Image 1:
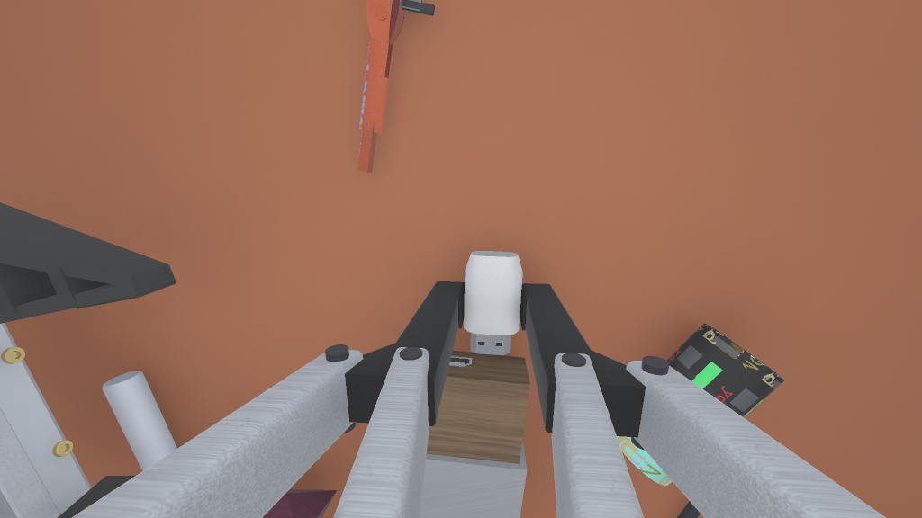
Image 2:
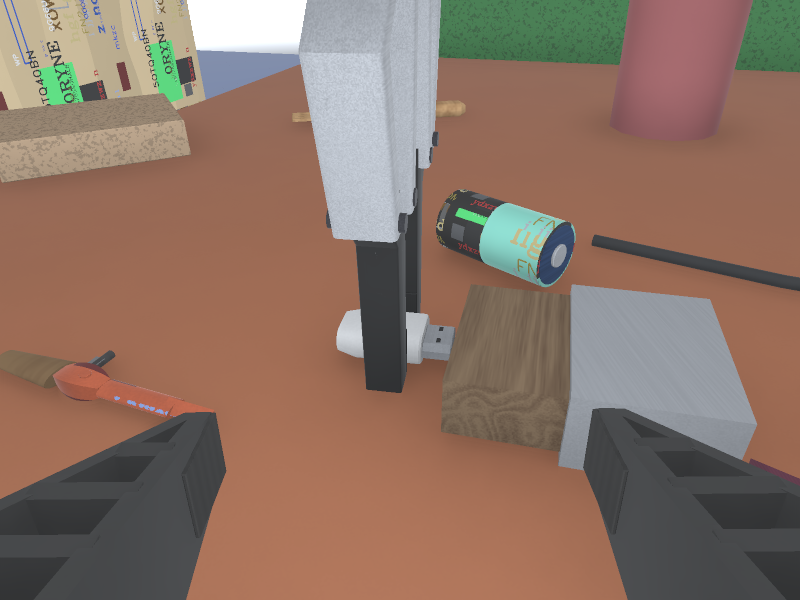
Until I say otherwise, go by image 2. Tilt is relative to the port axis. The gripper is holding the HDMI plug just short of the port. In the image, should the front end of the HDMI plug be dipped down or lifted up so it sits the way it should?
down
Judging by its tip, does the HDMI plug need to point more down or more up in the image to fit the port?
down
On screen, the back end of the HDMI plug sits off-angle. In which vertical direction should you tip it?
Up
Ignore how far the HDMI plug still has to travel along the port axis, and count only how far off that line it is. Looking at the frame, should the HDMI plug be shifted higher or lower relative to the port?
Lower
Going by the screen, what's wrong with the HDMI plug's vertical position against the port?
It's high
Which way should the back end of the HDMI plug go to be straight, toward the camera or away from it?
Away from the camera, by 2°.
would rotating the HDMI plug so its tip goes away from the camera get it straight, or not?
no
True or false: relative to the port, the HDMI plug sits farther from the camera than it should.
True
